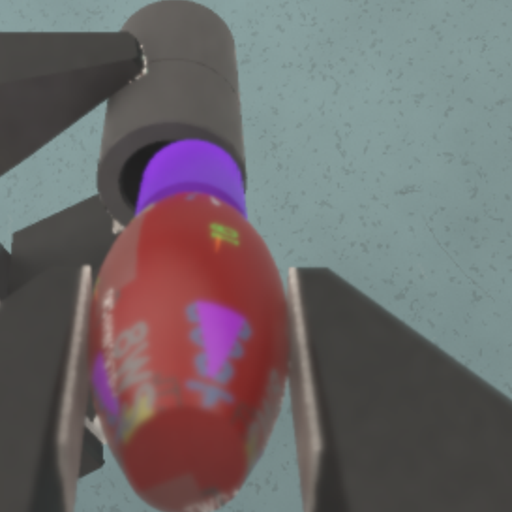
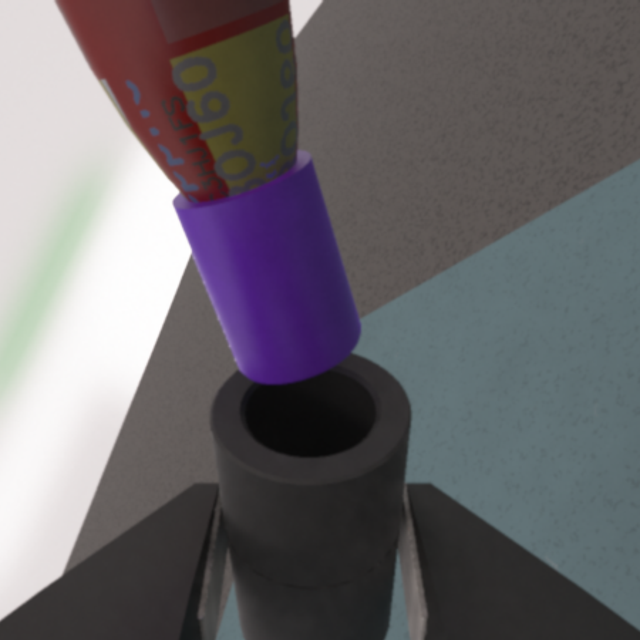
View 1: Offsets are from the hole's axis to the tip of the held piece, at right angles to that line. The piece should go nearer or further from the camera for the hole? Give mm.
Further, 3.4 mm.
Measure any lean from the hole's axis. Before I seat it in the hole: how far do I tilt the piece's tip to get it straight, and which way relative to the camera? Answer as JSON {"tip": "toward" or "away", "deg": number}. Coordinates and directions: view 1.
{"tip": "toward", "deg": 18}
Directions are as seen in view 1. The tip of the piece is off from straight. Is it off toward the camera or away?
away
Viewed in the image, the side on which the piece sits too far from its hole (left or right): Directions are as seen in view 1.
Right
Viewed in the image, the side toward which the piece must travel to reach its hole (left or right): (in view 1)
Left
